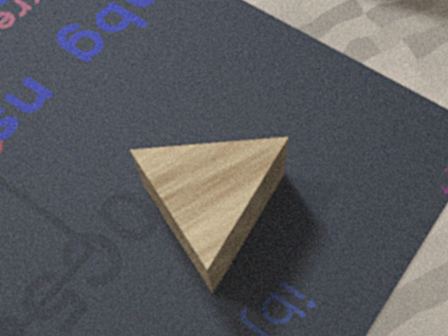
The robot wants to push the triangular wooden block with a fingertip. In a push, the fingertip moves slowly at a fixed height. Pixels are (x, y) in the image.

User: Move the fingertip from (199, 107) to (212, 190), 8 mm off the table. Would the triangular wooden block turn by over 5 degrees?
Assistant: No
